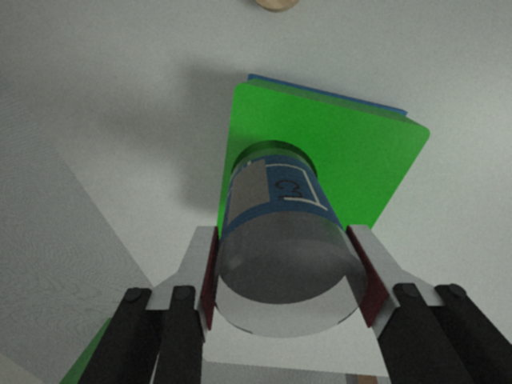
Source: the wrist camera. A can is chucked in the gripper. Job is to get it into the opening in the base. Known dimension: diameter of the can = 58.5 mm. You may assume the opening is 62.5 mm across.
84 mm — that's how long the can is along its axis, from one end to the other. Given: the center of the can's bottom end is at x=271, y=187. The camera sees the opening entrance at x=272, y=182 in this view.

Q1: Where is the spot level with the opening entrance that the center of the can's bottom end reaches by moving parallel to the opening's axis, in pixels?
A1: x=273, y=182
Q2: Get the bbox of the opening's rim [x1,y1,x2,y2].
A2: [230, 140, 317, 217]
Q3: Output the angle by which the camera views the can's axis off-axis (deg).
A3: 30.9°
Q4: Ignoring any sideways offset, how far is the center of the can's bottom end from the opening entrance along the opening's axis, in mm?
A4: 7.0 mm
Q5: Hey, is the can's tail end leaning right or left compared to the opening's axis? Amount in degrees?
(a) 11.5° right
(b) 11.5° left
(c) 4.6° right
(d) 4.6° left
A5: a
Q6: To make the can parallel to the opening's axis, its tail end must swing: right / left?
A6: left
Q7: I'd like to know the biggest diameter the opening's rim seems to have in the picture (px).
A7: 87 px
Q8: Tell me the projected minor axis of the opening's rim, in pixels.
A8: 77 px
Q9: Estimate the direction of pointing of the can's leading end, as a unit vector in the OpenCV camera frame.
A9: [-0.02, -0.52, 0.85]
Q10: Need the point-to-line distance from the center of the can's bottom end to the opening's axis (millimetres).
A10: 0.1 mm
